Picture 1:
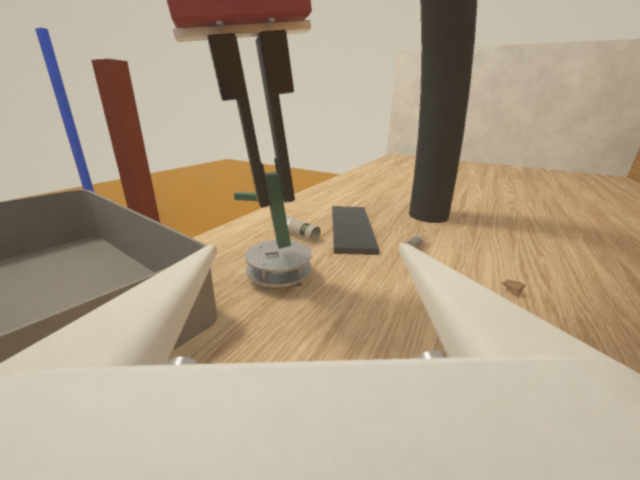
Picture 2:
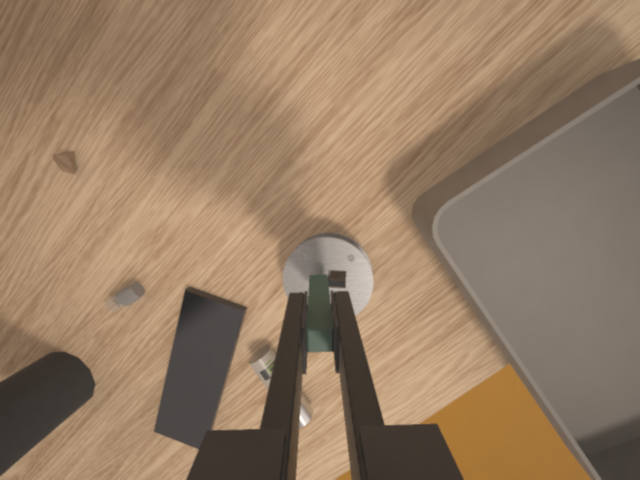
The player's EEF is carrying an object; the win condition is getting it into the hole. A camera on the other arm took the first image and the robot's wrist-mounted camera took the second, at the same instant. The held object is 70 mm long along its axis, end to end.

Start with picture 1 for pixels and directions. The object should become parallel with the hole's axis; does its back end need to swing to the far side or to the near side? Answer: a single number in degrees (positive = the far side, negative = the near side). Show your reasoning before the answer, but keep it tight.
If it were straight, the object would be seen about 64° from end-on
It's seen about 64° from end-on
Its back end leans 64 - 64 = 0°
Final answer: 0
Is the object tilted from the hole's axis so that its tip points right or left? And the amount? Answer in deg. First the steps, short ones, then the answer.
Tip at (283, 245)
50 mm back along its center line: (274, 195)
If it were straight, that would be at (282, 194)
The difference has a component of 7.8 px left
At about 1.13 px/mm, that's 7.8 / 1.13 = 6.9 mm
Its back end leans asin(6.9 / 50) = 8° that way, so its tip points right
Final answer: Right, 8°
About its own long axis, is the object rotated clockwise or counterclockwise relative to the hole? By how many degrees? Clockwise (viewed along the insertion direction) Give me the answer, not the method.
Counterclockwise, 2°
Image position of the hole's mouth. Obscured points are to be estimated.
(272, 255)
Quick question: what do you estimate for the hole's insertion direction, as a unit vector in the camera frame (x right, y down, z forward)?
[-0.03, 0.91, 0.41]
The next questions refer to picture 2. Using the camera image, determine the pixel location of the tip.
(318, 282)
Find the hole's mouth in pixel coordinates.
(336, 279)
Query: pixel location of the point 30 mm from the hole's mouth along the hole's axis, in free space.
(333, 296)
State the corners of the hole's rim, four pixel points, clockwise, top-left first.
(327, 270), (345, 271), (345, 288), (327, 287)
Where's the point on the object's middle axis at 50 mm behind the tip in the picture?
(319, 319)
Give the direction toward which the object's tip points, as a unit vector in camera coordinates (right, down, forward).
[-0.01, -0.23, 0.97]
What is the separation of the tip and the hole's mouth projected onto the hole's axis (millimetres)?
9.4 mm
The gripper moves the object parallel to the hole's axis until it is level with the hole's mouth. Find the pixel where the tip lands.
(320, 277)
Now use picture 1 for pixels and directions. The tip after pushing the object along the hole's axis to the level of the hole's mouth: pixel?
(284, 254)
